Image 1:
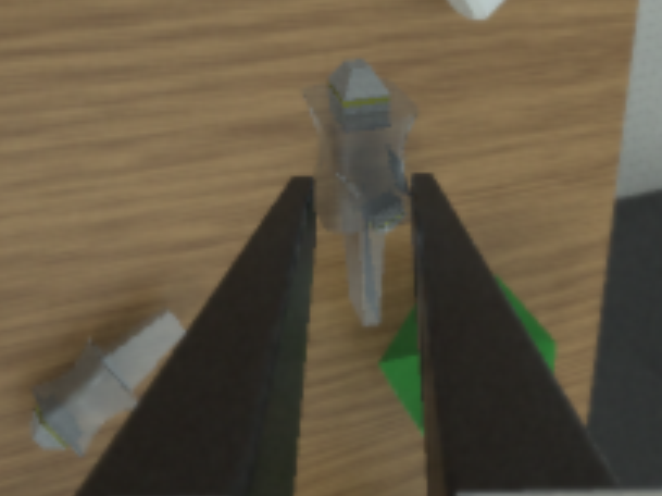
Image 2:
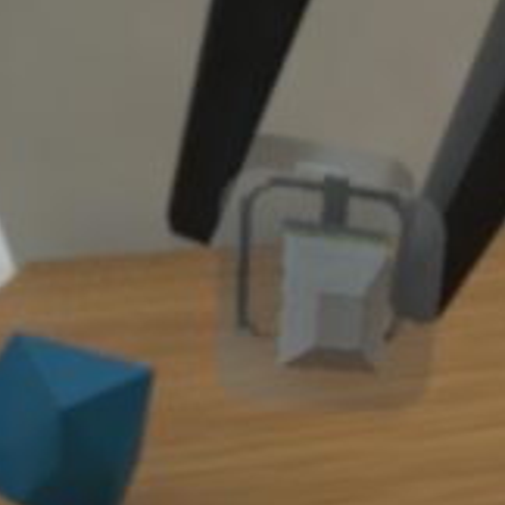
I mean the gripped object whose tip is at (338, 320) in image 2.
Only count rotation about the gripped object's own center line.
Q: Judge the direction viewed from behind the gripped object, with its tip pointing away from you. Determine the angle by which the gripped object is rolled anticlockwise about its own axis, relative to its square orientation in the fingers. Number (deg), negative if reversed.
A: -16
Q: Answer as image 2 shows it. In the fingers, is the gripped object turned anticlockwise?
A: yes
